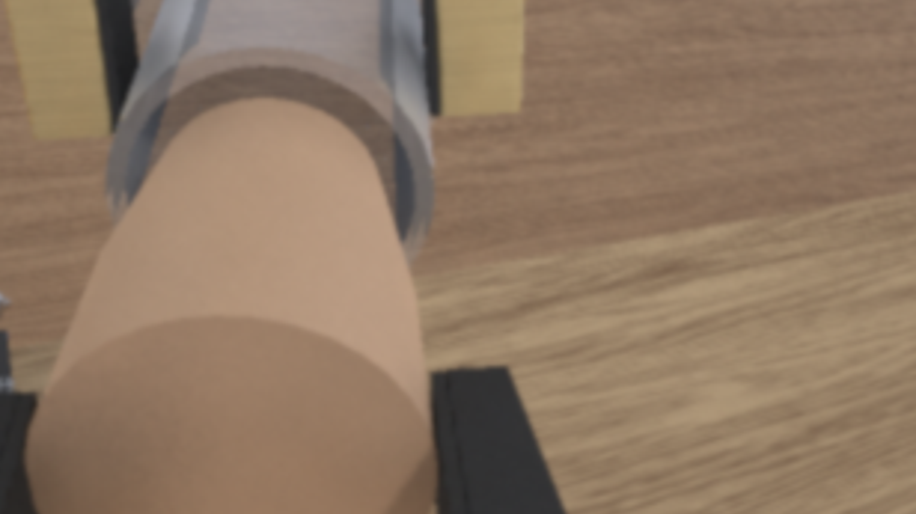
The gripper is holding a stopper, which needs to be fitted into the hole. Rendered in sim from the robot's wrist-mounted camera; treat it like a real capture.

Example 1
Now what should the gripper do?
It's lined up and straight, so guide it straight in.
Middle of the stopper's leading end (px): [269, 198]
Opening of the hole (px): [271, 197]
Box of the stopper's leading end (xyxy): [155, 98, 381, 290]
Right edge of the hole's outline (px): [413, 215]
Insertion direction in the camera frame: [-0.03, -0.52, 0.85]
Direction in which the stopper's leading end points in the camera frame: [-0.03, -0.53, 0.85]
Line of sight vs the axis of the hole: 31°
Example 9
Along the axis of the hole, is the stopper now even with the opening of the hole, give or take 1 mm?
Yes
